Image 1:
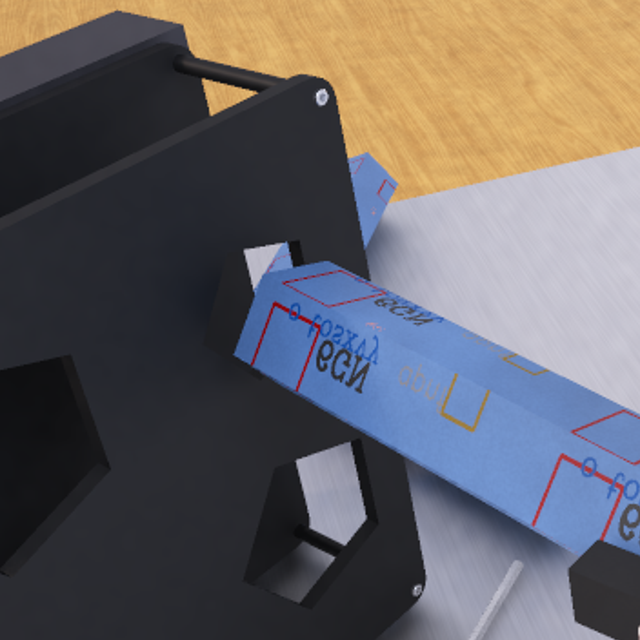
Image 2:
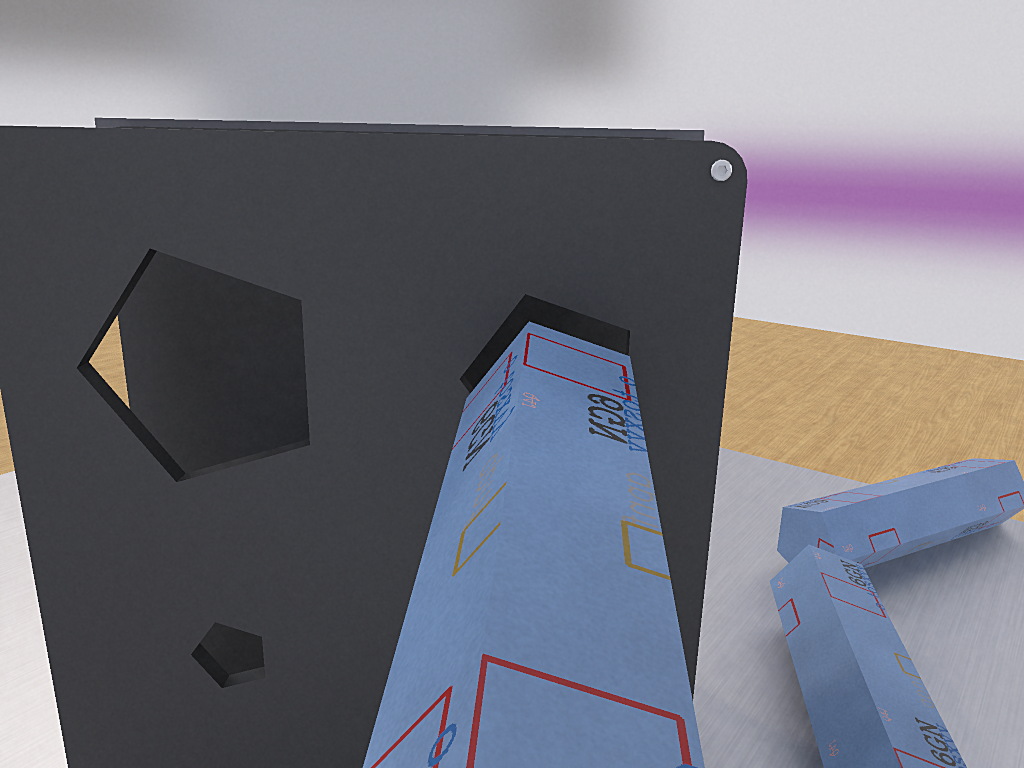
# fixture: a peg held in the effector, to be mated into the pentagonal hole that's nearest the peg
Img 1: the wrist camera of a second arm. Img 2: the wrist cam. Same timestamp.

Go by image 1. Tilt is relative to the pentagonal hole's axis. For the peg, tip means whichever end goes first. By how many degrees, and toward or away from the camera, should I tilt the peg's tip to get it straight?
3 degrees, away from the camera.
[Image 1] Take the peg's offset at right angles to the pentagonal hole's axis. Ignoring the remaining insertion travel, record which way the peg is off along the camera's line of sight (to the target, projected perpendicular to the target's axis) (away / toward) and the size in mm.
Away, 1.4 mm
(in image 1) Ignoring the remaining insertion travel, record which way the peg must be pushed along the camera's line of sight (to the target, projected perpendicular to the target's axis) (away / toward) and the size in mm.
Toward, 1.4 mm
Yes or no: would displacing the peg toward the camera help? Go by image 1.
Yes
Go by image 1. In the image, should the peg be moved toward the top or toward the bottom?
Top
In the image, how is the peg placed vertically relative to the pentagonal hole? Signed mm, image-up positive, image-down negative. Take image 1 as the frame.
-0.8 mm
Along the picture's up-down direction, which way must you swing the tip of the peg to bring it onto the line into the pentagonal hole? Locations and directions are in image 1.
Downward
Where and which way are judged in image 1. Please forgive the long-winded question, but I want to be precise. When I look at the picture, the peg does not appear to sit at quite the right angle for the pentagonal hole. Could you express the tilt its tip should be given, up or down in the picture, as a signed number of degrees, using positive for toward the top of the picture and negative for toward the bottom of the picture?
-6°
